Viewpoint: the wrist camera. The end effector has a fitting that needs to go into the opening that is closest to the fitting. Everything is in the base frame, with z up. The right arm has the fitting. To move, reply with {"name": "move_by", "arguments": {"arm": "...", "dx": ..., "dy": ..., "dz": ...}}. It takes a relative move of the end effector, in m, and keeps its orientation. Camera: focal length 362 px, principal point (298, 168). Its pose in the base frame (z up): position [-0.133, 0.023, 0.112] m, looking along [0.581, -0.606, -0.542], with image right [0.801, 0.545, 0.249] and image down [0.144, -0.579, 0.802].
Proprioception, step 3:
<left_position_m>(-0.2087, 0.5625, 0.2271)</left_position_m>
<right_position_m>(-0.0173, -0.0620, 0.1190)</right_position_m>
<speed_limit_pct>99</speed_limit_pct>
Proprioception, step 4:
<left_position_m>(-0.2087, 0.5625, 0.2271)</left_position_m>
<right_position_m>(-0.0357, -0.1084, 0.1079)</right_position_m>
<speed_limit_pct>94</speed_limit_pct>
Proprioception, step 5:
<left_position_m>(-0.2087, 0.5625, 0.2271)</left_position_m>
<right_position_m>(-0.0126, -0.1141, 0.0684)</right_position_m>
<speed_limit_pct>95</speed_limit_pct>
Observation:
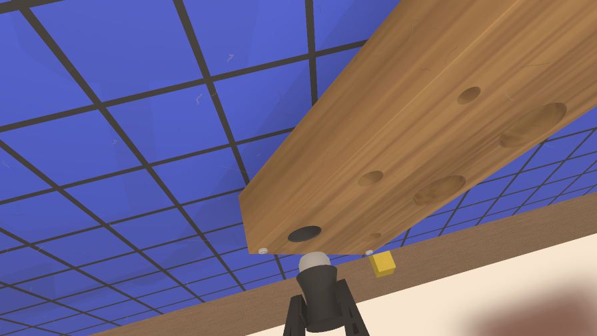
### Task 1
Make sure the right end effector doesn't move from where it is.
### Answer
{"name": "move_by", "arguments": {"arm": "right", "dx": 0.0000, "dy": 0.0000, "dz": 0.0000}}
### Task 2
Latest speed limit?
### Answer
95%
